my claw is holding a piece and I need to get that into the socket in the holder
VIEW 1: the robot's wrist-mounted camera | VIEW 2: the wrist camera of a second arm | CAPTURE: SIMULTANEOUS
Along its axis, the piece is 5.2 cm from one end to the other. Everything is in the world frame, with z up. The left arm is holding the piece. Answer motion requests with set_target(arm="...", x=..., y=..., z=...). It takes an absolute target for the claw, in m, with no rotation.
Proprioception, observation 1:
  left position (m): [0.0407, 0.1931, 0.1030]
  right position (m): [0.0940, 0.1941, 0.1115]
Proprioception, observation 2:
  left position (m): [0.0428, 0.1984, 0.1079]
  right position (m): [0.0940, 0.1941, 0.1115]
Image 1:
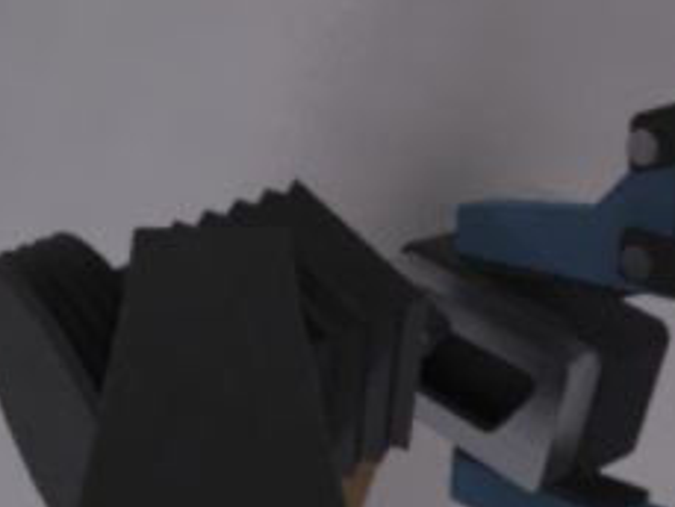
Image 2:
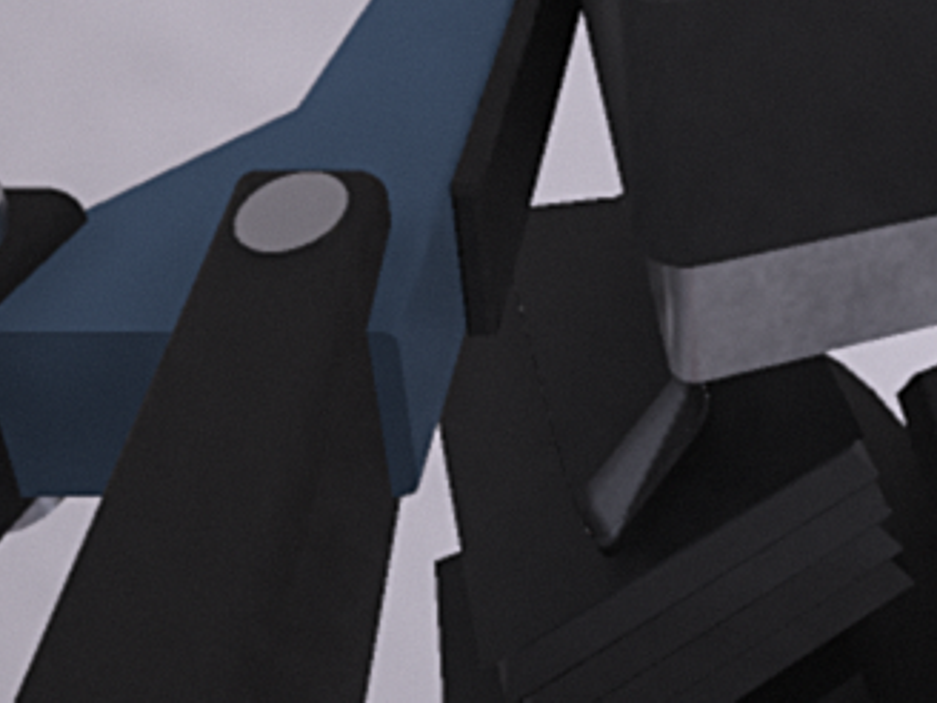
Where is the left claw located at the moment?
[0.0428, 0.1984, 0.1079]
